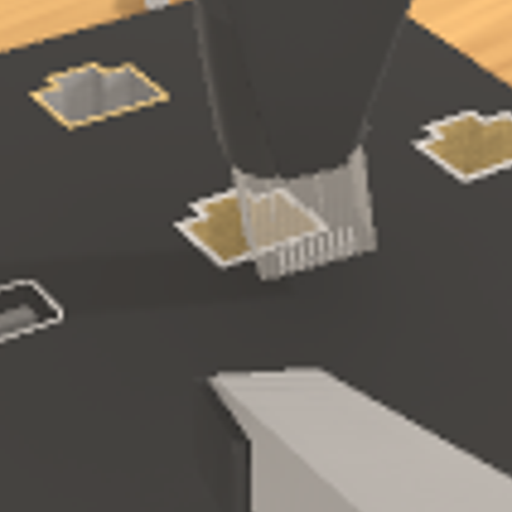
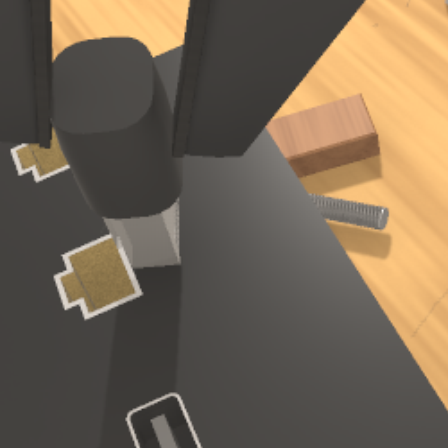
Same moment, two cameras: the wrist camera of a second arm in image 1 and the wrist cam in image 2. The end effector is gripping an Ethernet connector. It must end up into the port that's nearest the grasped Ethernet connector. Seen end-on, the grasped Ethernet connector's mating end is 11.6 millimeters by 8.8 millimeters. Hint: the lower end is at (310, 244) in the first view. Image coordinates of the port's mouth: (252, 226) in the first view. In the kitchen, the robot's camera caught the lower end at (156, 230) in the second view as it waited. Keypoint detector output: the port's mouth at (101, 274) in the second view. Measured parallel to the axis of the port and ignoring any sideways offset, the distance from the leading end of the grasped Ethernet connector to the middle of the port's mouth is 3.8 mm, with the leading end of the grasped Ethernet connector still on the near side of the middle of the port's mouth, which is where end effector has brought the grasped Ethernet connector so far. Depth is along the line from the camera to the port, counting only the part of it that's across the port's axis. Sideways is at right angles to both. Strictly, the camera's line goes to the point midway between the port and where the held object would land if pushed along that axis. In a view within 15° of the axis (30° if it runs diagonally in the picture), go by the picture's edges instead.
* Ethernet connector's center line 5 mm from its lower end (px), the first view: (304, 208)
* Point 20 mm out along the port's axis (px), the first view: (266, 59)
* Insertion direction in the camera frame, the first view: [-0.03, 0.83, 0.56]
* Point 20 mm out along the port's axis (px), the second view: (51, 176)
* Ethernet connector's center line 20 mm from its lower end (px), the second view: (126, 151)
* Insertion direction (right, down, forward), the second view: [0.25, 0.59, 0.77]
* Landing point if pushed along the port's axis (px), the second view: (163, 248)
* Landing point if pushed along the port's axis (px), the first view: (307, 276)
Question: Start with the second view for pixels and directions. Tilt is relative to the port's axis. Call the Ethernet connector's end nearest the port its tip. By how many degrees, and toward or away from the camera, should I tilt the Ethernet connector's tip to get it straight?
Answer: 14.6 degrees, toward the camera.
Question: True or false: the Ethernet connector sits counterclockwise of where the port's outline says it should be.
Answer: False.
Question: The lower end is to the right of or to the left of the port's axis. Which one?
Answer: Right
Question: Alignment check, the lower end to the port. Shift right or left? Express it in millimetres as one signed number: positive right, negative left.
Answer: -9.8
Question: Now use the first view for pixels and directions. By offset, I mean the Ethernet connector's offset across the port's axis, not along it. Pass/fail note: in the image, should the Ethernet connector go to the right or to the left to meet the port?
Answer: To the left
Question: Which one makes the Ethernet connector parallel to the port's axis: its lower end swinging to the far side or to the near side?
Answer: Near side
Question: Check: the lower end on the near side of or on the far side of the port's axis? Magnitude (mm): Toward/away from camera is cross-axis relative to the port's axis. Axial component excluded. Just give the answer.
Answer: 7.8 mm to the near side
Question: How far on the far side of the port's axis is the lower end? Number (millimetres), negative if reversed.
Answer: -7.8
